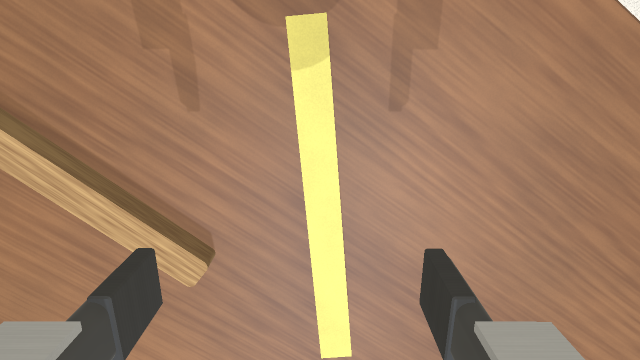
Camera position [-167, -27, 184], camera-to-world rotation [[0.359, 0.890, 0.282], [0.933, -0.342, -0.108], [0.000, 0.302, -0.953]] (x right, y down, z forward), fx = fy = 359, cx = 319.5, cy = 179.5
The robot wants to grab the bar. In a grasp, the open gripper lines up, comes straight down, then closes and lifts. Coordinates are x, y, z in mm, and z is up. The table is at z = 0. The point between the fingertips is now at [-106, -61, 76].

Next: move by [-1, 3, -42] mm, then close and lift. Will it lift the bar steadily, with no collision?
No

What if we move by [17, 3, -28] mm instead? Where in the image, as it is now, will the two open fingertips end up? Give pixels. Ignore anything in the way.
[212, 270] and [421, 270]

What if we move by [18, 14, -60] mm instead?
[250, 230] and [425, 230]
